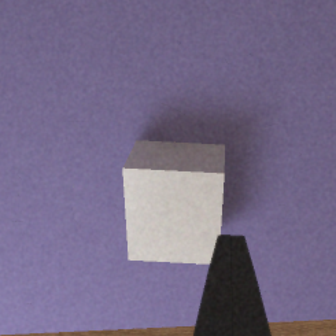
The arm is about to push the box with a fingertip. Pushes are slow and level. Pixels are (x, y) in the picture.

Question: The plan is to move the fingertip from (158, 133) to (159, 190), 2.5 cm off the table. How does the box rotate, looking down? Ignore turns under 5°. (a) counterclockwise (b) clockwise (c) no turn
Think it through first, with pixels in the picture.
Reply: In the picture, it goes mostly down.
The center of mass is at (177, 201). Projected to the push's height, it's at (176, 205).
The push's line passes left of the center of mass.
Pushing down, left of the center of mass, turns it counterclockwise.
Answer: a
